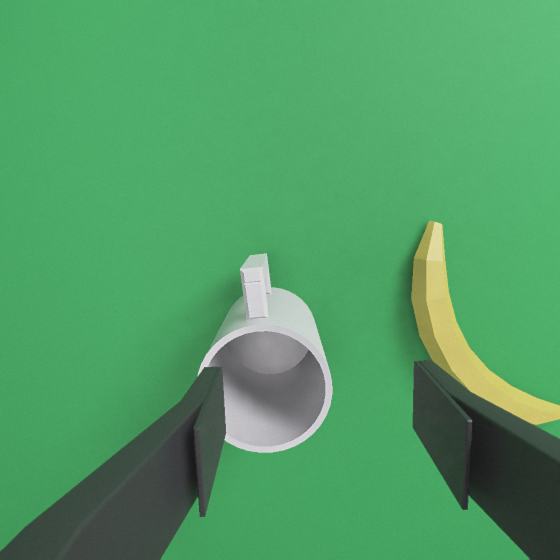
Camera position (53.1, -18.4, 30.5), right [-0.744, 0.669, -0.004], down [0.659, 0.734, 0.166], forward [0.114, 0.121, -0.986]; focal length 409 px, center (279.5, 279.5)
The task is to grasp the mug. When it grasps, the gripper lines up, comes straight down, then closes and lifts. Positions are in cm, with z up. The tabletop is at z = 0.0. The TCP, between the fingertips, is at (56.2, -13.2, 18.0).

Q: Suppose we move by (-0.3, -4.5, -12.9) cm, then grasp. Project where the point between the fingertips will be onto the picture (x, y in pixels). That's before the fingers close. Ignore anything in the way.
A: (256, 250)

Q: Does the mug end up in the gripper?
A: Yes

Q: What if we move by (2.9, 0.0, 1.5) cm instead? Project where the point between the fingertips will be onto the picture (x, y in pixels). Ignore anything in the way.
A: (248, 482)

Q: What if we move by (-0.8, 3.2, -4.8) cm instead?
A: (369, 389)
